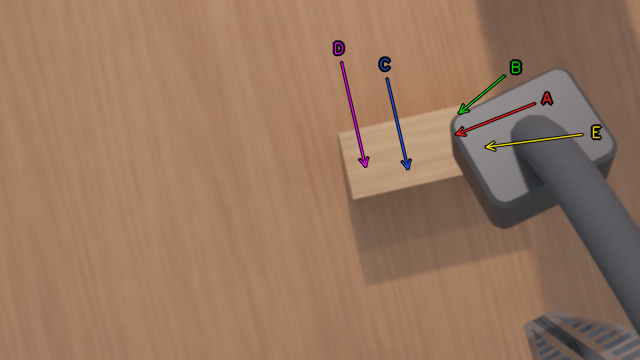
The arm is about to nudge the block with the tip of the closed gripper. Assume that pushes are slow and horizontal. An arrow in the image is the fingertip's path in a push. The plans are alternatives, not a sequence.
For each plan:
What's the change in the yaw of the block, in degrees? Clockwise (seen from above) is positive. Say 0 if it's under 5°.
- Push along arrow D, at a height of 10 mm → -27
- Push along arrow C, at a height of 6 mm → -21
